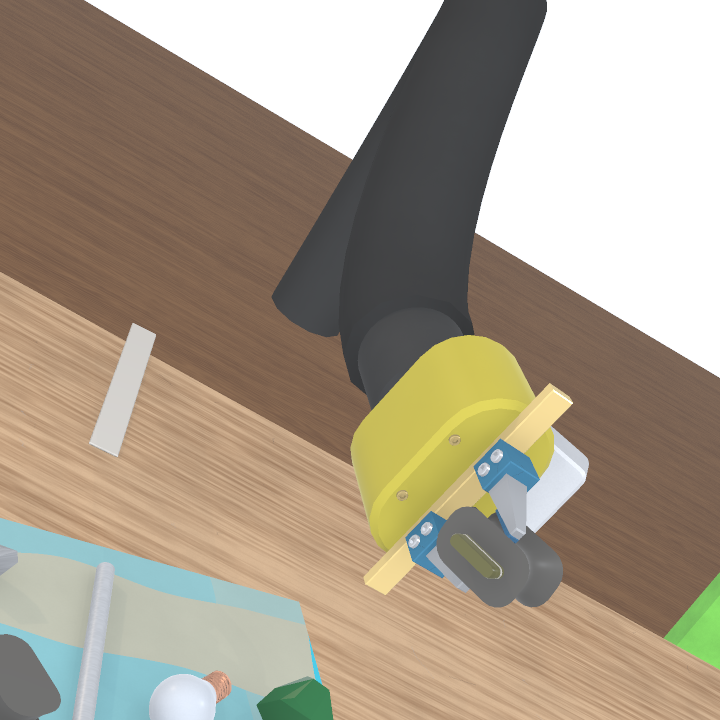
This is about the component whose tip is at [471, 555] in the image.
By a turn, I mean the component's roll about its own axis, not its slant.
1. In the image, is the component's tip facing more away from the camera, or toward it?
toward
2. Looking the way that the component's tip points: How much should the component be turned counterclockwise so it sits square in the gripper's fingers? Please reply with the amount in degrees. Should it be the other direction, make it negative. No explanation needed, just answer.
+9
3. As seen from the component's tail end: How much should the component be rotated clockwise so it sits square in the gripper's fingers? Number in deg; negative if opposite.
-9
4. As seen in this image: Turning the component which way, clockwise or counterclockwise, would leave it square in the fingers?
clockwise
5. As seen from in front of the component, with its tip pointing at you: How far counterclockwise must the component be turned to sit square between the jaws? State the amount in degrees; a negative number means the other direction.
-9
